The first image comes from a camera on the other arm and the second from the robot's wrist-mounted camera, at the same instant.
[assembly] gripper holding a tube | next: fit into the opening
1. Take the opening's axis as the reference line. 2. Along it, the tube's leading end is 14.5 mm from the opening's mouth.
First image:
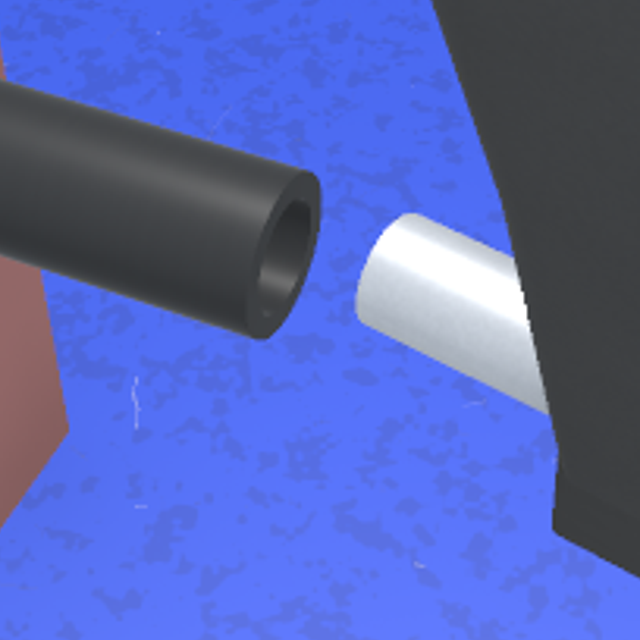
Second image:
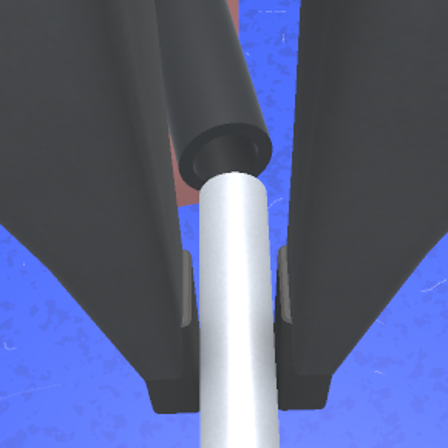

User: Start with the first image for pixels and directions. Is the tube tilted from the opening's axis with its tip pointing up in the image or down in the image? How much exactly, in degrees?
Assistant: 8 degrees up

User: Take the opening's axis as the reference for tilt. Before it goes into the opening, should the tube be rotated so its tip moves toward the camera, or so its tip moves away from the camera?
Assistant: It should be rotated so its tip moves toward the camera.

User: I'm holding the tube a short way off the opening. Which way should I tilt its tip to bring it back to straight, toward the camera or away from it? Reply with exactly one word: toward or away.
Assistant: toward

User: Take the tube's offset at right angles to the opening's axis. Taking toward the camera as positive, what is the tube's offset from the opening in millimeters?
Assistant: 4.9 mm

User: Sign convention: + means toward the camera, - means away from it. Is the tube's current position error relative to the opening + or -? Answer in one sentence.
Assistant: The error is +.

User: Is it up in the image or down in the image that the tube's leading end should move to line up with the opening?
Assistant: down
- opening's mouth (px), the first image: [285, 256]
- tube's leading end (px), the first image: [391, 269]
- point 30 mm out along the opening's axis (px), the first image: [517, 329]
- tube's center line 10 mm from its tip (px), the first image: [463, 303]
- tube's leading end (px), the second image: [232, 196]
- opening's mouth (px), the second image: [225, 159]
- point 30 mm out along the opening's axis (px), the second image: [256, 268]
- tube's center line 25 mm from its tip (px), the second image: [235, 296]
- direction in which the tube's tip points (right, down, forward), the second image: [0.00, -0.91, 0.42]
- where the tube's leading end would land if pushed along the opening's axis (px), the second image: [218, 144]
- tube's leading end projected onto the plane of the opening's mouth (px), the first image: [278, 234]
